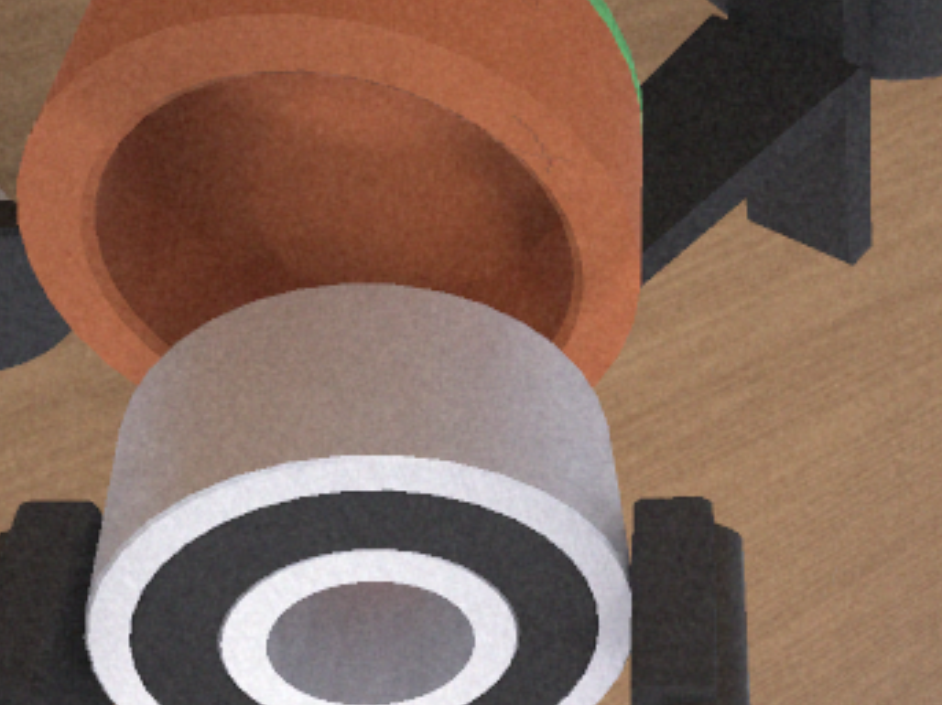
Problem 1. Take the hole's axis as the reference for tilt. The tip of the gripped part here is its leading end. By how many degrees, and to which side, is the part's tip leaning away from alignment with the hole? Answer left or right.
6 degrees, left
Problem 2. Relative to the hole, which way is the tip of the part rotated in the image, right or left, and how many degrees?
Left, 6 degrees
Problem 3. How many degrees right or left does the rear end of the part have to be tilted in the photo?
6° left.
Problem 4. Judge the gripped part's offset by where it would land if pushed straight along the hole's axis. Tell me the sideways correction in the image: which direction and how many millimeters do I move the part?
Left, 6.1 mm
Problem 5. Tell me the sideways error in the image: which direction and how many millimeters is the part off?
Right, 6.1 mm
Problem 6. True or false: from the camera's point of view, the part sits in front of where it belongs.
False
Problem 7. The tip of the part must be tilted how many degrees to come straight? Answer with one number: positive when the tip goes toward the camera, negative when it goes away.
+8°
